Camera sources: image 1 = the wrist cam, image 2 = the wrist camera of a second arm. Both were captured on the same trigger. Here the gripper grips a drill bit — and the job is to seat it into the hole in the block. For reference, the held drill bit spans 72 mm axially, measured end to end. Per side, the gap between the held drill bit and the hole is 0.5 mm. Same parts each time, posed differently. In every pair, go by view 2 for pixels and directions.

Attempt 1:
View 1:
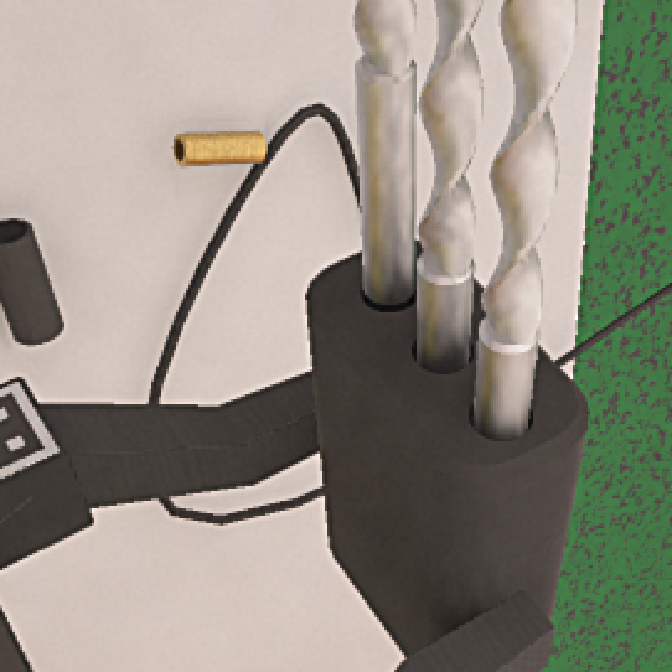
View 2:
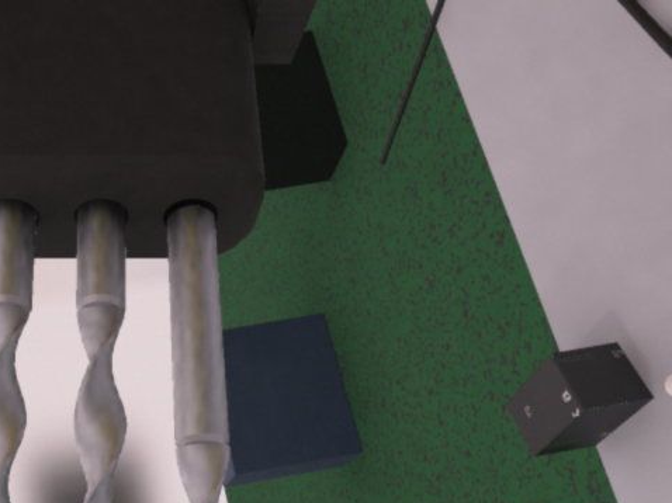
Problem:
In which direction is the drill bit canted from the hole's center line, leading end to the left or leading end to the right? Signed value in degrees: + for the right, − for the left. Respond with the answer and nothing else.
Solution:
0.0

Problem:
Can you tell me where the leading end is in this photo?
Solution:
x=190, y=217

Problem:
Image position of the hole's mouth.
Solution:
x=190, y=216

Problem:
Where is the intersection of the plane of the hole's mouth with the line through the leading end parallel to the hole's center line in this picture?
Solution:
x=190, y=216

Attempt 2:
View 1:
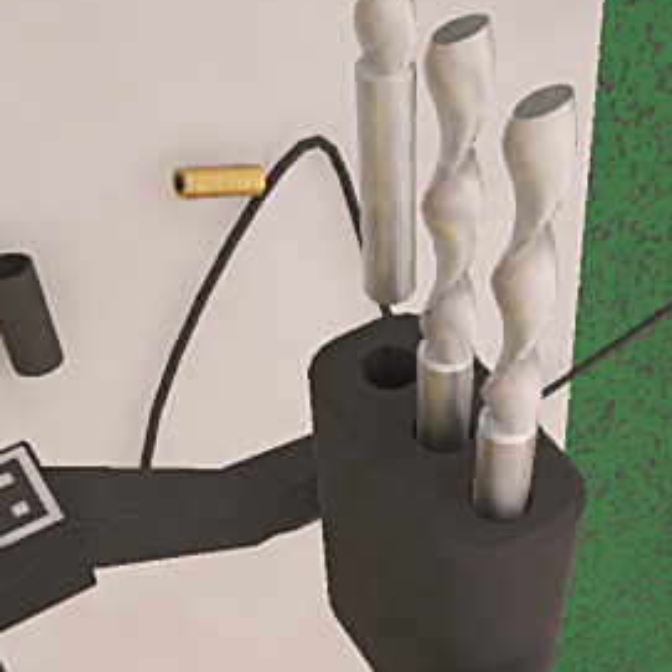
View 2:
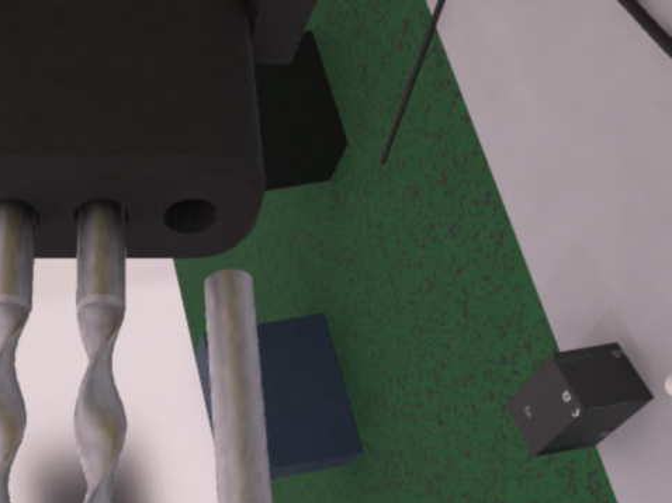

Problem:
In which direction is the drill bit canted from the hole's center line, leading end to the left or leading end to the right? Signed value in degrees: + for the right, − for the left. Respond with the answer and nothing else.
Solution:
-0.2

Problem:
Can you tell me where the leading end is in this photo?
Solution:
x=227, y=278

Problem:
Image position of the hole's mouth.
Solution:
x=190, y=216

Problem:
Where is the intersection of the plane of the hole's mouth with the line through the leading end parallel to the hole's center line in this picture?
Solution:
x=224, y=230

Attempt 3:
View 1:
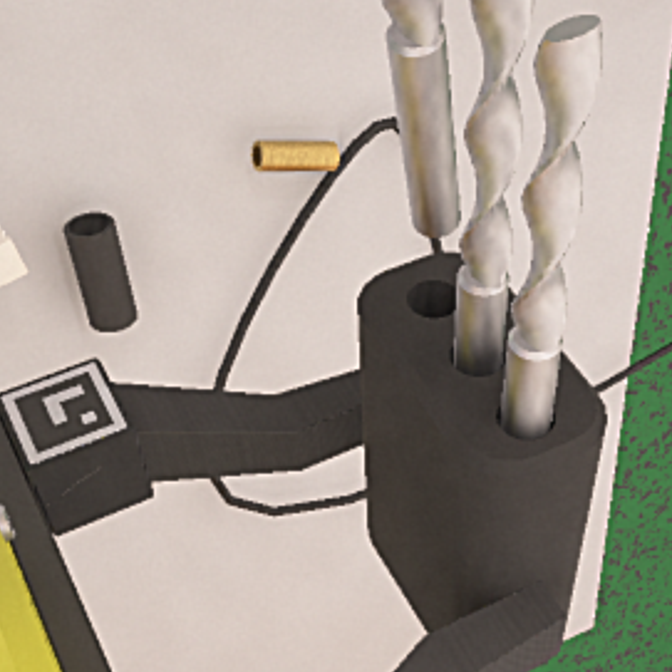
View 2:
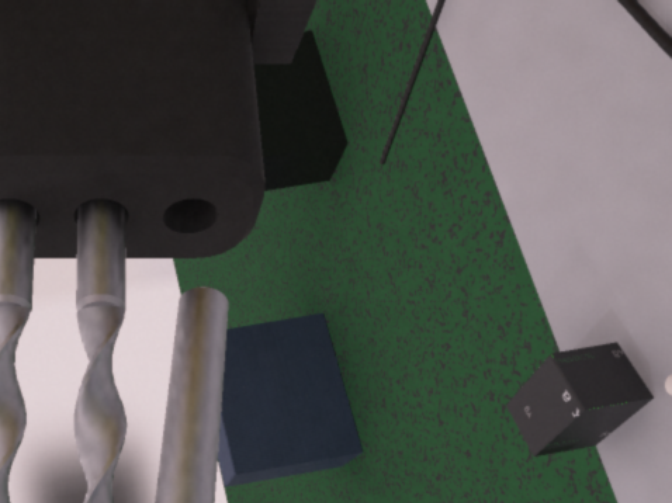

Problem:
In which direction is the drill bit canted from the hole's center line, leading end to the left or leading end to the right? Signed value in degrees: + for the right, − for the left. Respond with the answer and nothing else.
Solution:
6.5

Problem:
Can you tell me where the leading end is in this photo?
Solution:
x=203, y=300

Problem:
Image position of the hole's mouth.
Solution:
x=190, y=216

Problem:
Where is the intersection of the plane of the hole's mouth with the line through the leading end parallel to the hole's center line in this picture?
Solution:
x=199, y=220

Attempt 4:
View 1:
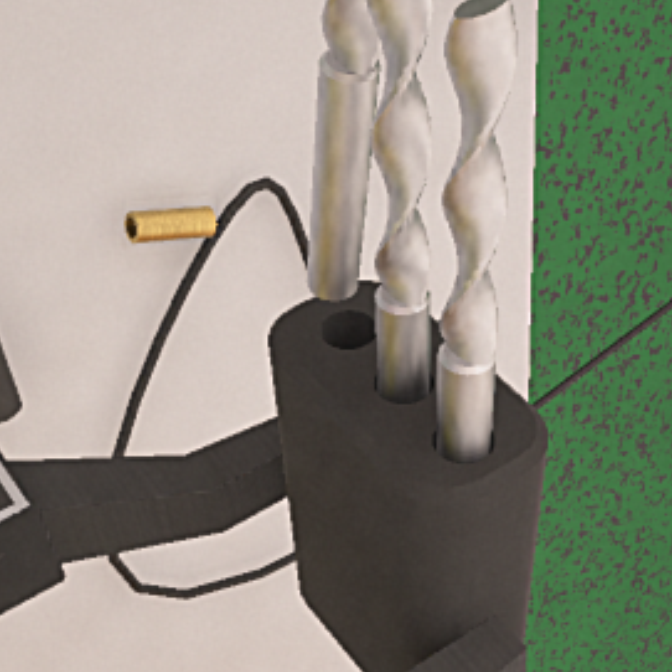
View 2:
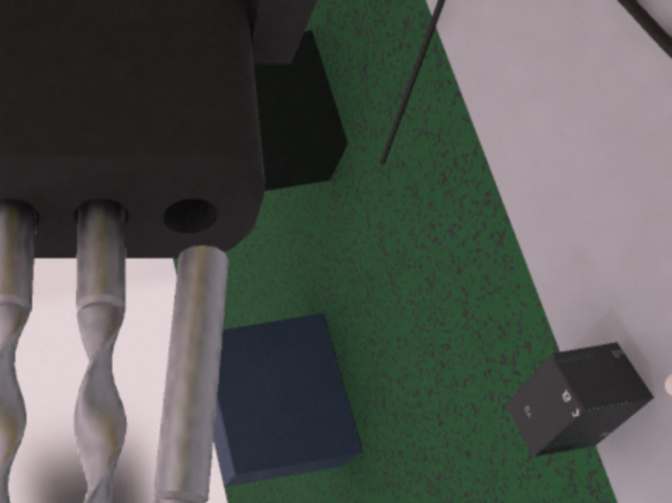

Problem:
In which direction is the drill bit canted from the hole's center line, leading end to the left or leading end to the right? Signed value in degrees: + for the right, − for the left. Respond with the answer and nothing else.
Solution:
7.6

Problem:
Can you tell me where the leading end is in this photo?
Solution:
x=203, y=255

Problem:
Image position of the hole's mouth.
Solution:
x=190, y=216

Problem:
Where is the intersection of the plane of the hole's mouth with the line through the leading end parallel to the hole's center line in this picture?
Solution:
x=201, y=210
